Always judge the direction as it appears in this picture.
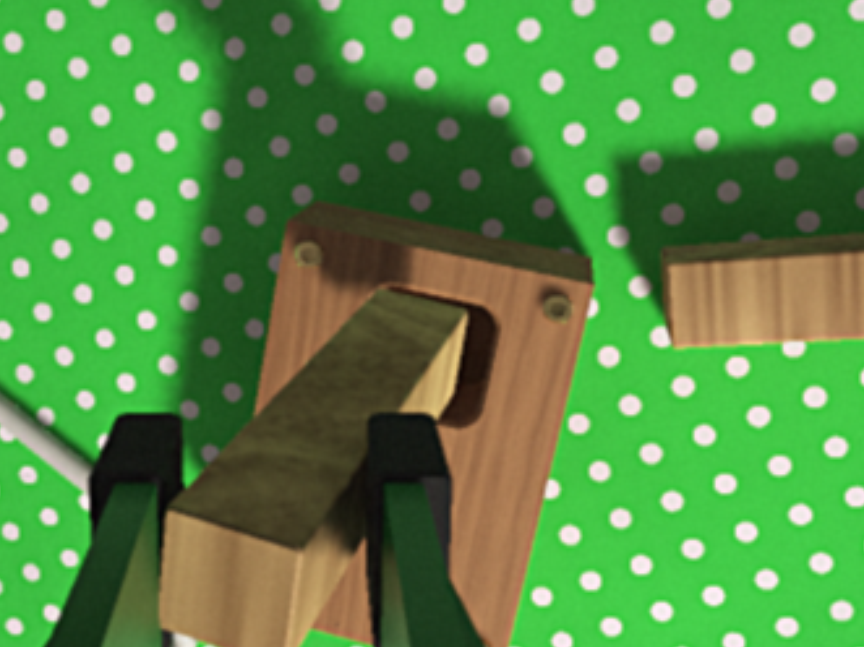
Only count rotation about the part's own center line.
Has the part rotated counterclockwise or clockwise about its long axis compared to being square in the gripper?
Clockwise
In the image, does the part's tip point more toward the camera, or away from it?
Away
